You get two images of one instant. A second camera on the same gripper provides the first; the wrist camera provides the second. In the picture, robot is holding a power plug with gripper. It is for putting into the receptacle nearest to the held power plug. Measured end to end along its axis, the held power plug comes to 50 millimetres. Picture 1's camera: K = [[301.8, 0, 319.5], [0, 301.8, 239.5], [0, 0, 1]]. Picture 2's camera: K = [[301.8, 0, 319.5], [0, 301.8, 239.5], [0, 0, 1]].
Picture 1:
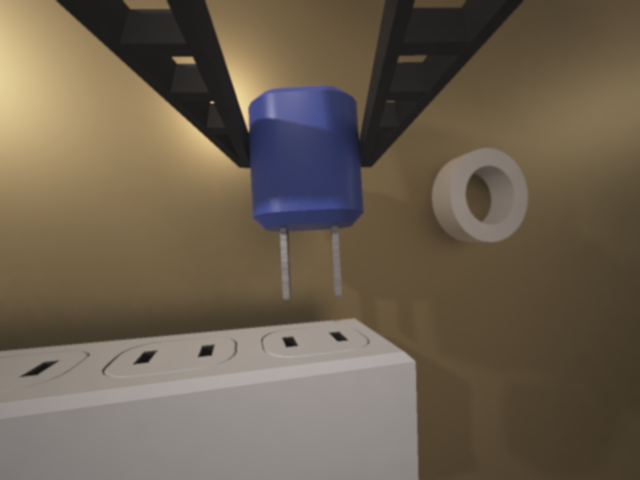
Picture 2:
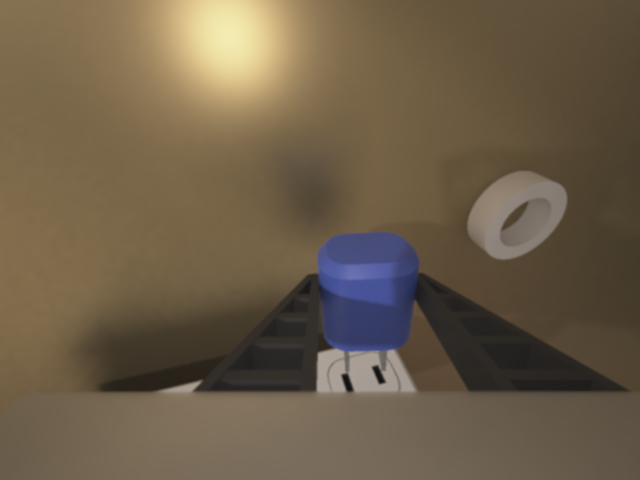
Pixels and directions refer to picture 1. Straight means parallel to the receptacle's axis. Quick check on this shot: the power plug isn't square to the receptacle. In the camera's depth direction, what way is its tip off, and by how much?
Toward the camera, 4°

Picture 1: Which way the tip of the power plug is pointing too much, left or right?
It points too much to the right.

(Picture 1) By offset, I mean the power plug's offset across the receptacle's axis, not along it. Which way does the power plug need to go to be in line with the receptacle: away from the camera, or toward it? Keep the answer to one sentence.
It needs to go away from the camera.

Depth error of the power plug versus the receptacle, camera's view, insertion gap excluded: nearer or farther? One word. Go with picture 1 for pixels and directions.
nearer
